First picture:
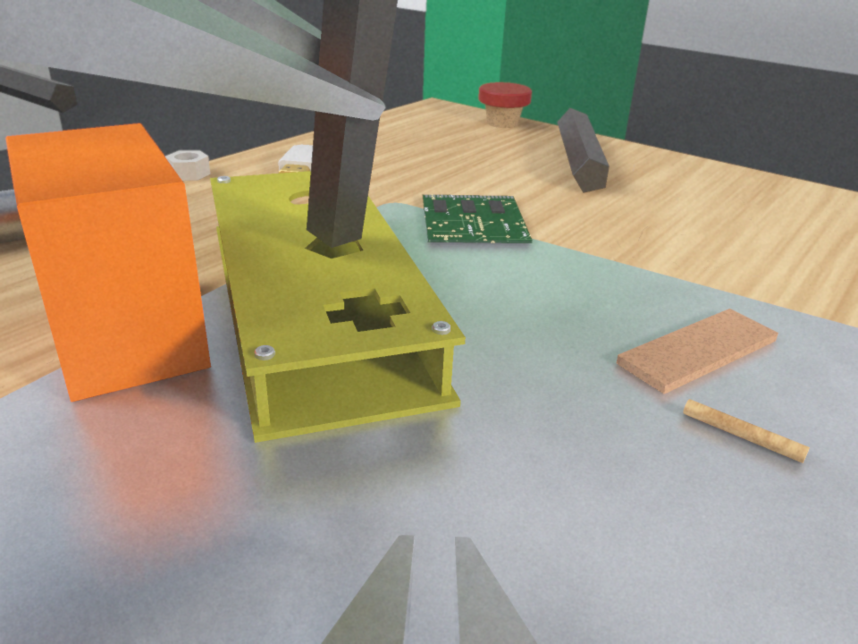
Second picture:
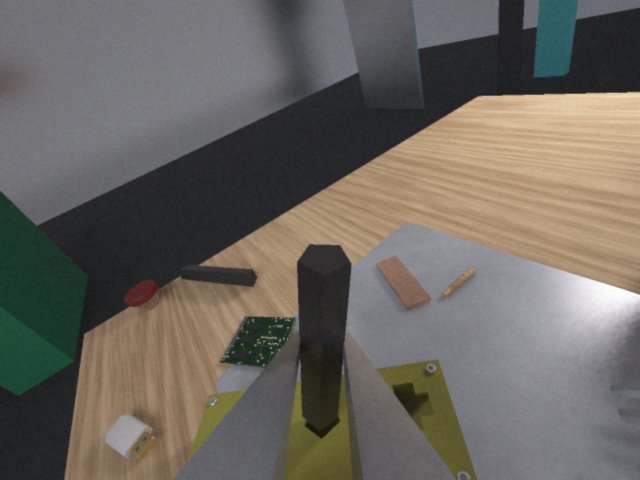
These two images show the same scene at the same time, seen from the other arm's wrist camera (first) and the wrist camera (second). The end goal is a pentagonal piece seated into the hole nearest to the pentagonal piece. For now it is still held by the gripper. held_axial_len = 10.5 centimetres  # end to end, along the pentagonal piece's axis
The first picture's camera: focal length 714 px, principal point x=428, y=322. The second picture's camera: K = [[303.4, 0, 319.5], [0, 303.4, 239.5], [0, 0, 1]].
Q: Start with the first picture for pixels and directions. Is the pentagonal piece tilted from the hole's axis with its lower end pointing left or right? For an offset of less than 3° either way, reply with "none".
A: Left
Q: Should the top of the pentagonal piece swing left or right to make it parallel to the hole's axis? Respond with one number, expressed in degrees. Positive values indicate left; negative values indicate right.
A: +6.3
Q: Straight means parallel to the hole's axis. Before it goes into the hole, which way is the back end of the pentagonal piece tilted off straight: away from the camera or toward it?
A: The back end is tilted 17.8° toward the camera.
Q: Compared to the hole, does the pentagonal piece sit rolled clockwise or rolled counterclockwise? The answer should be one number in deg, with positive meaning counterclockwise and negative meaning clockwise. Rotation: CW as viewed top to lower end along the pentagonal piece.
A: 0.0
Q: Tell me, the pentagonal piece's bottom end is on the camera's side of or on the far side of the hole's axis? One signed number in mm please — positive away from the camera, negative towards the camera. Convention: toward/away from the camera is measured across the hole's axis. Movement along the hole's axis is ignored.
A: -0.9
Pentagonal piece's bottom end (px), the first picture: x=334, y=229
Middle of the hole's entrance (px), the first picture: x=335, y=245
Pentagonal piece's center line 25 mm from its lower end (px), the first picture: x=341, y=171
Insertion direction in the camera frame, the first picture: [-0.04, 0.86, 0.51]
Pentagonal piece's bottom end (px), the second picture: x=320, y=411
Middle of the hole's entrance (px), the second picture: x=322, y=417
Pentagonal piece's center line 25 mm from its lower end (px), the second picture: x=320, y=385
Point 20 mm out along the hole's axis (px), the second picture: x=310, y=399
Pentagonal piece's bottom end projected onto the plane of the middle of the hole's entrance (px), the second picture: x=323, y=416
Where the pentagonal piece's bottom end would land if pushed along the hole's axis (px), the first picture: x=335, y=246
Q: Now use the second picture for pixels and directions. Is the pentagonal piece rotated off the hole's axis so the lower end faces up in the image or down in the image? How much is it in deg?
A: 2.5° down
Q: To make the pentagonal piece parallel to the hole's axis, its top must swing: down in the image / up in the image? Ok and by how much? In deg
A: 2.5° down
